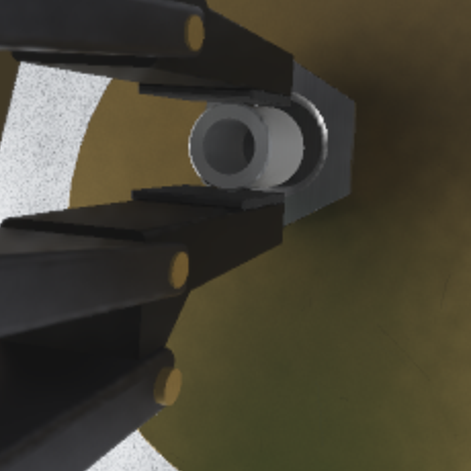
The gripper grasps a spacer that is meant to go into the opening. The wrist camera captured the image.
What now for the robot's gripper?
It's lined up and straight, so guide it straight in.
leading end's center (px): [265, 146]
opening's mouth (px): [275, 143]
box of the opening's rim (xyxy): [234, 98, 319, 188]
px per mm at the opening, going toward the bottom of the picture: 4.5
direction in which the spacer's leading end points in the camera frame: [0.25, 0.01, 0.97]
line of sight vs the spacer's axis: 21.3°
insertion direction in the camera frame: [0.24, 0.01, 0.97]
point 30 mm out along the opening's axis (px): [219, 141]
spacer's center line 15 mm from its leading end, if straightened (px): [237, 146]
